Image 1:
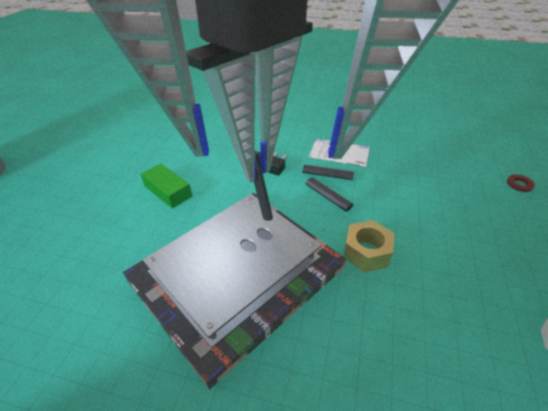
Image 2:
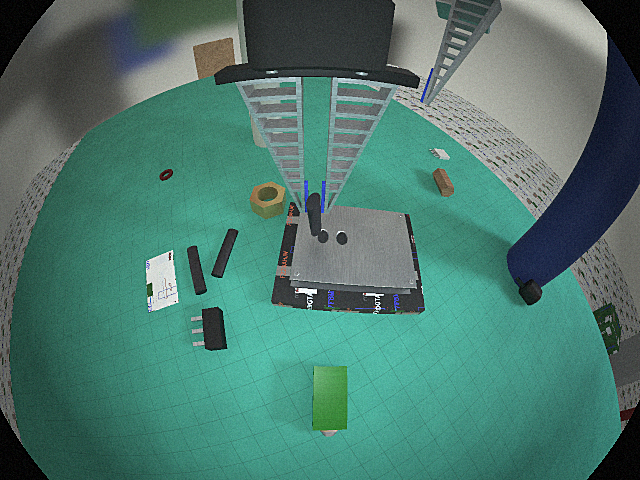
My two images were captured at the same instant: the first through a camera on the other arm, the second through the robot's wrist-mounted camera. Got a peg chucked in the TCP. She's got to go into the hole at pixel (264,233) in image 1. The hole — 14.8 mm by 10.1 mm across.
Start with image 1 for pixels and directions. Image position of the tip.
(267, 217)
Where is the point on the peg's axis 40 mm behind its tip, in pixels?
(257, 173)
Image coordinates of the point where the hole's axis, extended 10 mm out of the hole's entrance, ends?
(264, 225)
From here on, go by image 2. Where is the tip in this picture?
(316, 229)
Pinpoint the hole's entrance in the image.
(322, 236)
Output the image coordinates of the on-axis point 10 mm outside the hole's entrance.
(323, 229)
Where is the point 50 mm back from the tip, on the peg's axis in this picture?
(313, 205)
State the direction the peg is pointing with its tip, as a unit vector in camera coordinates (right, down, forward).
[0.02, 0.27, 0.96]
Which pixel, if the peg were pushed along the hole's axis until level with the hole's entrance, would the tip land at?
(315, 237)
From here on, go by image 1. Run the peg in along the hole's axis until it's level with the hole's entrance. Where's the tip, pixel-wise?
(268, 227)
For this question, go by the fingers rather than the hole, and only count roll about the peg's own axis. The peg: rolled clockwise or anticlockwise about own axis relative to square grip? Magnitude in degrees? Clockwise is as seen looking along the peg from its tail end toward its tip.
clockwise, 23°
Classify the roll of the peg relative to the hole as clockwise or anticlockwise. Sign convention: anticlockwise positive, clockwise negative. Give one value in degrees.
-19
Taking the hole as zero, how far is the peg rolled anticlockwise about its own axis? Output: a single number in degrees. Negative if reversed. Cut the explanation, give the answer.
-19
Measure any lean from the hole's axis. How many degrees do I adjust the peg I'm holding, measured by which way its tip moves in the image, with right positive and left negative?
-10°
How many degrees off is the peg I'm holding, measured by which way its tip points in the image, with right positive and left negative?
10°
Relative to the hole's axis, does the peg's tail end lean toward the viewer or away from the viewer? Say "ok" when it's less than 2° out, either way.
away
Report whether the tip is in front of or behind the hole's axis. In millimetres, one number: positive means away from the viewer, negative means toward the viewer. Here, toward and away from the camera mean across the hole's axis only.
+6.5
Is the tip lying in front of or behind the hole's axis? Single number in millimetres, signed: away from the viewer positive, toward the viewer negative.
+6.5
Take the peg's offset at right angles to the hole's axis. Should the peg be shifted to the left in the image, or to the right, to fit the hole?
It should be shifted to the left.
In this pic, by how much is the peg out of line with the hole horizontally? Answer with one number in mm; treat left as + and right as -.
-3.2 mm
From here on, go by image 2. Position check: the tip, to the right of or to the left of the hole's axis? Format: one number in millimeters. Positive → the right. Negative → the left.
-6.6
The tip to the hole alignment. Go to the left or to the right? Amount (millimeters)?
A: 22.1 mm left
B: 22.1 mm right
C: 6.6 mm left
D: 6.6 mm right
D
